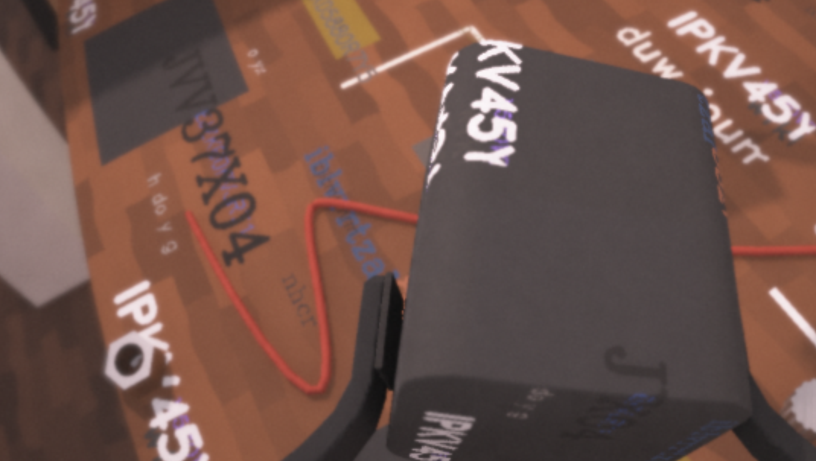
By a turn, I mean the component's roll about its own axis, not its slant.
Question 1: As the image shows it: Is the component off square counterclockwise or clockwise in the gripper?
clockwise
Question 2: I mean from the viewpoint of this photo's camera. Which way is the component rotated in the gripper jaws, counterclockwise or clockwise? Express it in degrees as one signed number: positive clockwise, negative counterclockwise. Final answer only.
16
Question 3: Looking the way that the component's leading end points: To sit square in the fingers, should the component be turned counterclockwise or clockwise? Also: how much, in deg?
16 degrees counterclockwise
